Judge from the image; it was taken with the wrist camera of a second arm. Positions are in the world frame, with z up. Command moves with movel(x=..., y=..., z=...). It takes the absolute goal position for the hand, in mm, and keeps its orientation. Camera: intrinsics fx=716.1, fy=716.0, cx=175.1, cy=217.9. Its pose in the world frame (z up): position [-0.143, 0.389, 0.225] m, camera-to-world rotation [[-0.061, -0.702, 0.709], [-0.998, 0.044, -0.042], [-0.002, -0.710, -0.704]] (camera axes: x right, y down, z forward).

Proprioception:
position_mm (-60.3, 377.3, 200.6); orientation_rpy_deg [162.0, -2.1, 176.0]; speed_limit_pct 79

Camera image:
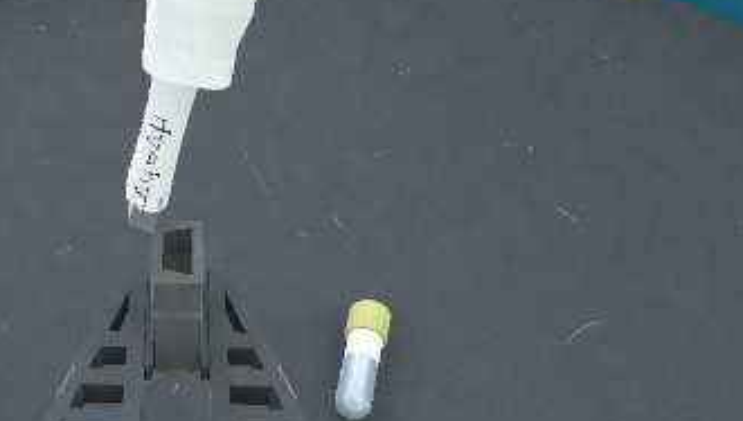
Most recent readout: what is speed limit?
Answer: 79%
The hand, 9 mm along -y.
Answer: movel(x=-60.3, y=368.3, z=200.6)
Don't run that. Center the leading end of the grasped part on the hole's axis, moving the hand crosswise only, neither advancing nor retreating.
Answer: movel(x=-69.0, y=372.0, z=200.9)
